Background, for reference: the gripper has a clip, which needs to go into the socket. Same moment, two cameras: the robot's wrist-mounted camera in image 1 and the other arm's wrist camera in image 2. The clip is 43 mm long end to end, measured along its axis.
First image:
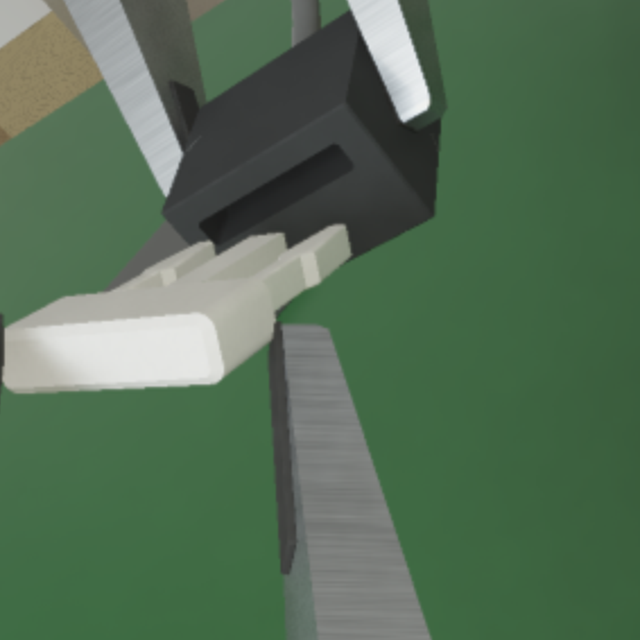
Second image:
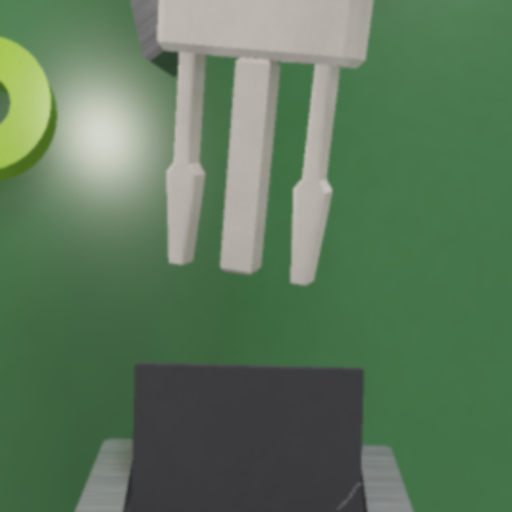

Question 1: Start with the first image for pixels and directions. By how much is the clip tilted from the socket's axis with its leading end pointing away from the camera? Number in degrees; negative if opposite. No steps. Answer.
+14

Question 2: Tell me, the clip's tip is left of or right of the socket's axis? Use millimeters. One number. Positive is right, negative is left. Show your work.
Leading end at [271, 249], socket at [273, 196]
Gap along the axis ≈ 14.6 mm
Pushed straight in, it lands at [285, 190]
Its miss has a component of 10.2 px right
Scale that way ≈ 7.15 px/mm
Offset = 10.2 / 7.15 = 1.4 mm
Answer: +1.4

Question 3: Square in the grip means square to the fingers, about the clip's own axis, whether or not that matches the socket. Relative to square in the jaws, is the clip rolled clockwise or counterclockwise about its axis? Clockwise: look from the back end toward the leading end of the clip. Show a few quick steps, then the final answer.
Across its leading end, its midline runs from [268, 233] to [275, 265]
Square in the fingers, that would run from [272, 233] to [270, 265]
So it's rolled about 17° counterclockwise
Answer: counterclockwise

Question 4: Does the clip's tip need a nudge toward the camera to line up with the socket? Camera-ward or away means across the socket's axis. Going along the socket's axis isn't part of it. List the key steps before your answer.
The first image: leading end at [271, 249], socket at [273, 196]
The second image: leading end at [240, 271], socket at [251, 369]
Let g be the gap along the axis, d the offset away from the first image's camera, and s the offset to the right in the first image
s ≈ 1.4 mm
In the first image it looks 6.7 mm out along the axis: 0.55 g + 0.84 d - 0.01 s = 6.7
In the second image it looks 14.5 mm out along the axis: 0.99 g - 0.07 d - 0.08 s = 14.5
Solving: g = 14.6 mm, d = -1.6 mm
Answer: no

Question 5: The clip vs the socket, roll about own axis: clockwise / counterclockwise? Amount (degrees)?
clockwise, 19°

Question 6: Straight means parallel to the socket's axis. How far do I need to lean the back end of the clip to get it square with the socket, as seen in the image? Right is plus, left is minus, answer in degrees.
20°

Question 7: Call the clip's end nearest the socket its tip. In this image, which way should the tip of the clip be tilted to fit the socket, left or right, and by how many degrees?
Left, 20 degrees
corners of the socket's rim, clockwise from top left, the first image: [196, 224], [336, 141], [356, 167], [216, 247]
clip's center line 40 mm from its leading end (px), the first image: [111, 349]
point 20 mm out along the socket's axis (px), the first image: [252, 280]
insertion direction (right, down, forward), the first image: [0.22, -0.63, 0.74]
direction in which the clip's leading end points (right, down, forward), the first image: [0.51, -0.33, 0.80]
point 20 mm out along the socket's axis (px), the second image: [255, 235]
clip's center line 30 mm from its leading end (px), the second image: [259, 46]
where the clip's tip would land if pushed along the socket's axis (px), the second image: [237, 369]
